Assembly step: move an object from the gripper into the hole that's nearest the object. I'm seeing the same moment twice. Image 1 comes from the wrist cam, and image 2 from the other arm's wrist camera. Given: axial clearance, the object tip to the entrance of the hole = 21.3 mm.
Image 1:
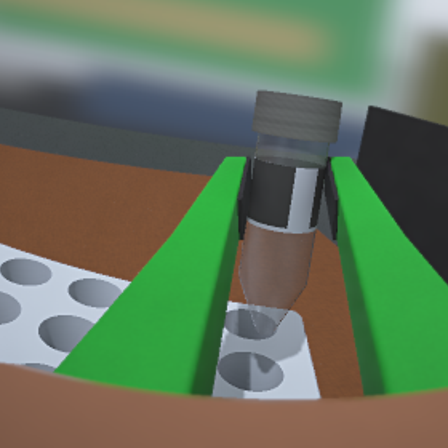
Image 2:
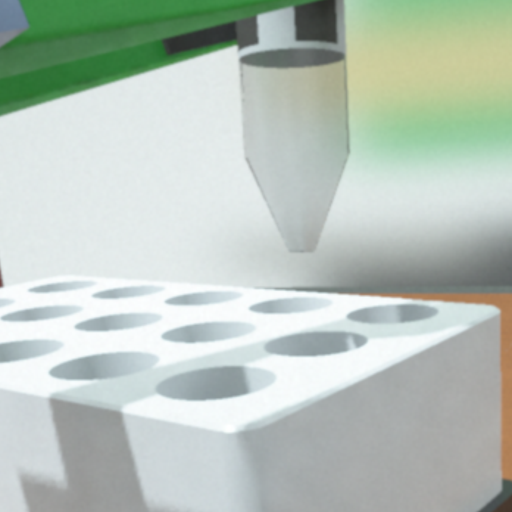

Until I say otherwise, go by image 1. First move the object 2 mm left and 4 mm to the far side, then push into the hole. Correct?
No. Tilt the object's back end 3.2 degrees right and 5.0 degrees to the near side, pivoting on its leading end. Then make that move, and slide it straight in.
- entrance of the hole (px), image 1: (250,370)
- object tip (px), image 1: (264,331)
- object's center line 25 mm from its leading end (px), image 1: (274,264)
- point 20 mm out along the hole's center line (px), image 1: (260,327)
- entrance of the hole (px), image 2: (315,343)
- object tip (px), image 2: (301,251)
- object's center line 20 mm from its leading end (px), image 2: (297,155)
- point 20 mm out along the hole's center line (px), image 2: (309,254)
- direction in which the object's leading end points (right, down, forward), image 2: [0.04, 0.98, 0.19]
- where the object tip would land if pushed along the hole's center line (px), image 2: (309,347)
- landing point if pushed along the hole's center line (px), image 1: (253,377)
